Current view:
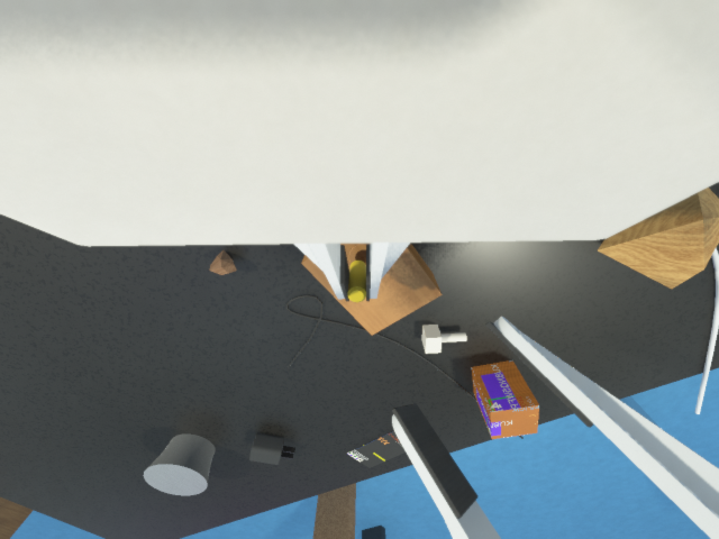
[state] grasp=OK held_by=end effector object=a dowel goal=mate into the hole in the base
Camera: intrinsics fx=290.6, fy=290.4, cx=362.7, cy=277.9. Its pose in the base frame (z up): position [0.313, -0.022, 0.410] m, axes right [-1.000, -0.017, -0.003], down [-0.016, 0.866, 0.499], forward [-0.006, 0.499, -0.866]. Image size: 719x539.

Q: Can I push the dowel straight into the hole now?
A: Not yet. Move the dowel 0.0037 m to the right and 0.0019 m nearer to the camera. Then push it straight in.
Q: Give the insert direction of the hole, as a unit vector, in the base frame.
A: [0.00, 0.00, -1.00]
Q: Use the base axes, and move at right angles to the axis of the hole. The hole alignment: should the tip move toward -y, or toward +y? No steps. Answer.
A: -y
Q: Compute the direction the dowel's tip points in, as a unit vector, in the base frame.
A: [0.00, 0.00, -1.00]
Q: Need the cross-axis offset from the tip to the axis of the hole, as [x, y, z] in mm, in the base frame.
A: [-3.7, -1.9, 0.0]
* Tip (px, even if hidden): (358, 266)
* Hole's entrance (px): (363, 257)
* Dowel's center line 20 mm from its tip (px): (357, 282)
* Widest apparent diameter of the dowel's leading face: 11 px
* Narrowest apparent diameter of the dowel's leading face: 10 px
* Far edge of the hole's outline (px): (363, 265)
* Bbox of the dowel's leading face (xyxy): [352, 261, 363, 271]
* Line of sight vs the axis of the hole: 25.9°
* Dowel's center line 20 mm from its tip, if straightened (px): (357, 282)
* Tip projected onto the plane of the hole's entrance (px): (358, 260)
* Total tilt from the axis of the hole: 0.0°
